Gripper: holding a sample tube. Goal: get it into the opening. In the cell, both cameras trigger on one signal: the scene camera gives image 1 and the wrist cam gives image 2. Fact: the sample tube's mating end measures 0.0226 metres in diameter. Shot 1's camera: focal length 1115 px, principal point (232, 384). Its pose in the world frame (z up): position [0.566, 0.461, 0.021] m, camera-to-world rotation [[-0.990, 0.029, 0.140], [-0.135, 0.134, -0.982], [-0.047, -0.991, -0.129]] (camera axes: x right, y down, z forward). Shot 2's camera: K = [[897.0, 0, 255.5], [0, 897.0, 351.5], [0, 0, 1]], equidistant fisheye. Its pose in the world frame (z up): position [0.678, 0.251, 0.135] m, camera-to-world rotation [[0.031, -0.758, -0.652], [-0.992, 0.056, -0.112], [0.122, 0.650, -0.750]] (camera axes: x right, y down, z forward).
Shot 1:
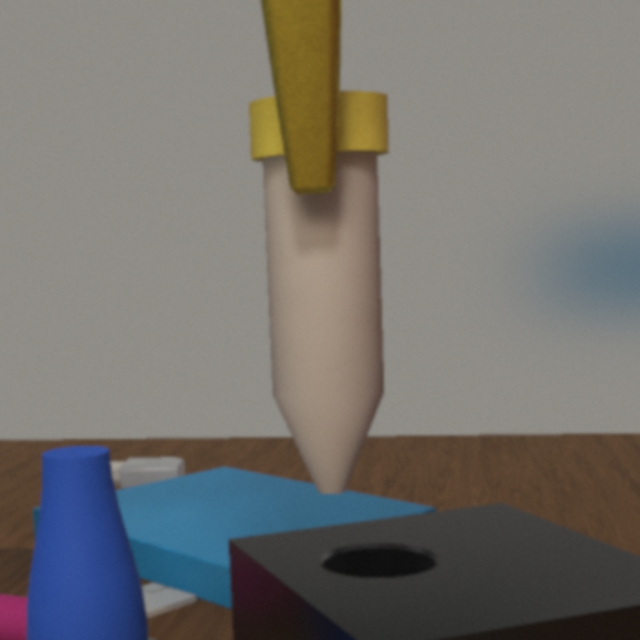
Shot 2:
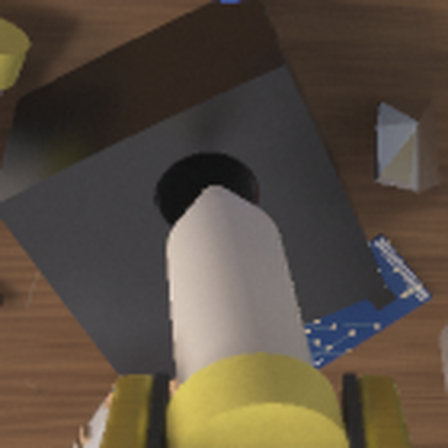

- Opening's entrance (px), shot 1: (378, 559)
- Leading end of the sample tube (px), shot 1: (331, 490)
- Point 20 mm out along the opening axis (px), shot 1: (375, 464)
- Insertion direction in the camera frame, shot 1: [0.05, 0.99, 0.13]
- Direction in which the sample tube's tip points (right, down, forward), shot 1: [0.05, 0.99, 0.13]
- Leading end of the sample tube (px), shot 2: (215, 196)
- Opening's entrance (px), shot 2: (207, 198)
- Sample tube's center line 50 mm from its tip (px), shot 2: (240, 346)
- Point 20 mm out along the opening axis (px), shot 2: (214, 245)
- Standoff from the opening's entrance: 14.4 mm
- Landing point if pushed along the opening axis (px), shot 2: (209, 164)
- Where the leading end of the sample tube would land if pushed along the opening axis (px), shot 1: (334, 559)
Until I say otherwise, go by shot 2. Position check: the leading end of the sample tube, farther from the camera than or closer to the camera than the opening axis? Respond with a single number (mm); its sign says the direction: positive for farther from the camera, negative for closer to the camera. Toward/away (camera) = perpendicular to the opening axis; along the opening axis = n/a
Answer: -8.9
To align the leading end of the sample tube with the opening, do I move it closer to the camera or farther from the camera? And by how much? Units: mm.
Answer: Farther, 8.9 mm
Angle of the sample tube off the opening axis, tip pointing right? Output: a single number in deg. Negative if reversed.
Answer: 0
